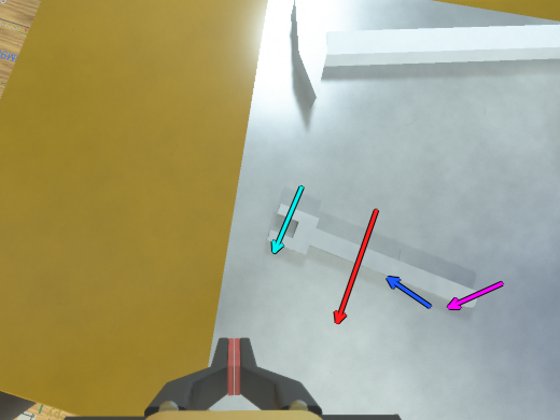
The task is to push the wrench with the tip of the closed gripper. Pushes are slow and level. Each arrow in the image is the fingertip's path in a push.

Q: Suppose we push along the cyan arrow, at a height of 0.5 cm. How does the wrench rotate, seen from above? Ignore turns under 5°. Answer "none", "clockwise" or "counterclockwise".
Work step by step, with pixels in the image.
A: The push goes from [301, 187] to [274, 251].
In the image, it goes mostly down.
The center of mass is at [363, 257].
The push's line passes left of the center of mass.
Pushing down, left of the center of mass, turns it counterclockwise.
Answer: counterclockwise
